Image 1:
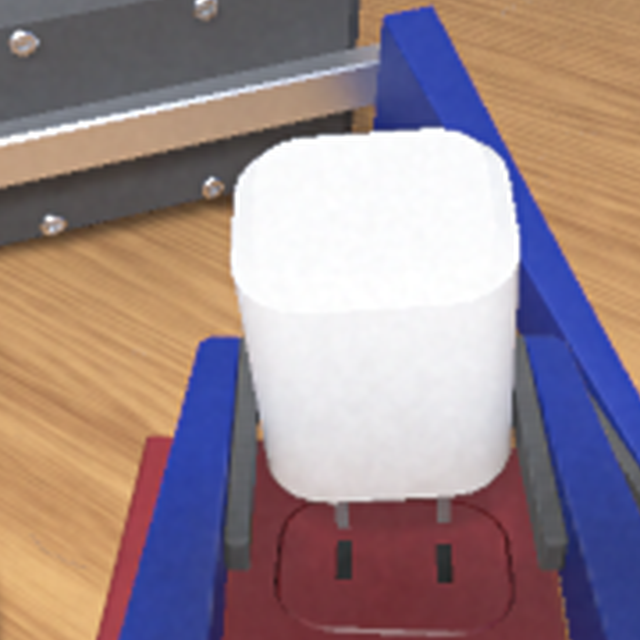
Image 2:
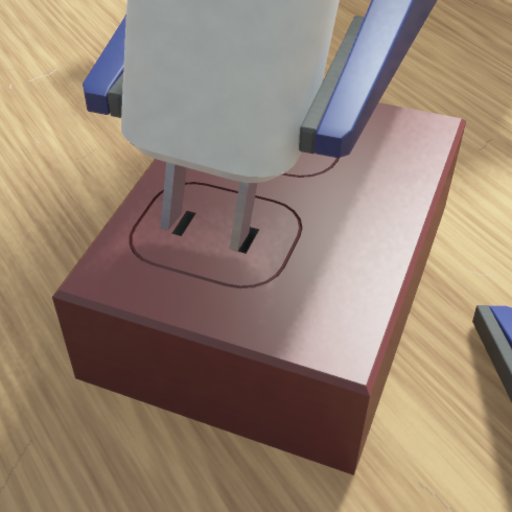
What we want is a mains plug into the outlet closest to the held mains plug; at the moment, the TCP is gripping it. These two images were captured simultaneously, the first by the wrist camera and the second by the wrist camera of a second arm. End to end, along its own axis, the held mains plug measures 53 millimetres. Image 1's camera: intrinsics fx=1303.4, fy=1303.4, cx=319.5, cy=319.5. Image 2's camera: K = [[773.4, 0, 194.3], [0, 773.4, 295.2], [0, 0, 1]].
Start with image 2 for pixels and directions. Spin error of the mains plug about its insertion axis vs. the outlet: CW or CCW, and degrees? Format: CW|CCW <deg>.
CCW 3
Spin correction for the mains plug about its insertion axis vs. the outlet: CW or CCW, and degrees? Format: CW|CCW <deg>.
CW 3
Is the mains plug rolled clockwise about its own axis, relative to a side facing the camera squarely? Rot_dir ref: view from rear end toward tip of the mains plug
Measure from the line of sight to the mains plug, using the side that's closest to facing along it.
Yes
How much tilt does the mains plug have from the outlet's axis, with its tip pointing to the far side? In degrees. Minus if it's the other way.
-10
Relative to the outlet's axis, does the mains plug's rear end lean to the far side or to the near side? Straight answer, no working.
Far side
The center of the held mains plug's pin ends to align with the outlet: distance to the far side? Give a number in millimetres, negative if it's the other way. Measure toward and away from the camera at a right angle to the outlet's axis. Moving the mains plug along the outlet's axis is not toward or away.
5.0
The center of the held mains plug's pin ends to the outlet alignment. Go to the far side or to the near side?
Far side
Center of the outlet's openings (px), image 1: [394, 561]
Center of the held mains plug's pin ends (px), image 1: [392, 506]
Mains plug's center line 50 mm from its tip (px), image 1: [373, 221]
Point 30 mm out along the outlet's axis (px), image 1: [402, 372]
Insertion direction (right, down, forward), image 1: [0.00, 0.82, 0.57]
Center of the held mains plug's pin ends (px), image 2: [204, 232]
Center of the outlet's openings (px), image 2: [215, 231]
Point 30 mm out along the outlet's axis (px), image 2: [208, 89]
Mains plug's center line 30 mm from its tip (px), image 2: [226, 66]
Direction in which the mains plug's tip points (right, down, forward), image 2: [-0.10, 0.79, 0.61]
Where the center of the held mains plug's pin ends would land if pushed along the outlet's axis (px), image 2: [205, 251]
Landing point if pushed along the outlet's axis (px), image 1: [391, 532]
